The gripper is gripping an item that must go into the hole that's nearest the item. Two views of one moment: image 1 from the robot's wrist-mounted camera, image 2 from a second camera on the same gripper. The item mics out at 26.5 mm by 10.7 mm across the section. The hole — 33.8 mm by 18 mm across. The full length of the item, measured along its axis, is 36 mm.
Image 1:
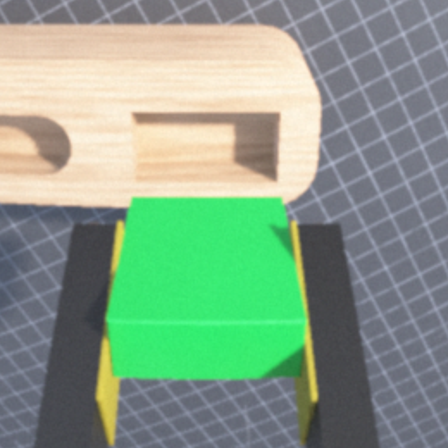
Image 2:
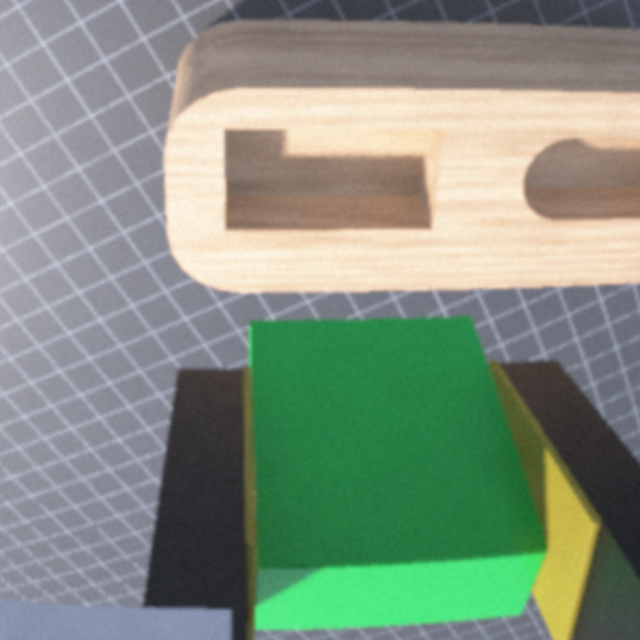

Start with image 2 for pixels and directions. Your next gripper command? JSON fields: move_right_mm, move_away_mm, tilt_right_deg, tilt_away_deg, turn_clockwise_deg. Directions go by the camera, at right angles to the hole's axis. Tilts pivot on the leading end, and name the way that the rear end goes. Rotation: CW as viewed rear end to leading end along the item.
{"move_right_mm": 0.8, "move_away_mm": -2.5, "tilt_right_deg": 0, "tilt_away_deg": 0, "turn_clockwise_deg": 0}
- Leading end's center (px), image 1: (206, 221)
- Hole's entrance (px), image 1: (205, 148)
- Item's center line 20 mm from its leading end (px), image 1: (206, 287)
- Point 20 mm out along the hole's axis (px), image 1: (205, 189)
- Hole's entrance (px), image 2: (332, 181)
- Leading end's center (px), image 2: (358, 352)
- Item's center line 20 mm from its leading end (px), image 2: (379, 474)
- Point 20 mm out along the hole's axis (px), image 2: (346, 253)
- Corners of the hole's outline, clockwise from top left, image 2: (223, 129), (444, 129), (432, 229), (224, 230)
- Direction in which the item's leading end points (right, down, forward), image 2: [0.02, -0.47, 0.88]
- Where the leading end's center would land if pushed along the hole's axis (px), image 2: (330, 196)
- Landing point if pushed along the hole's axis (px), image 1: (206, 138)
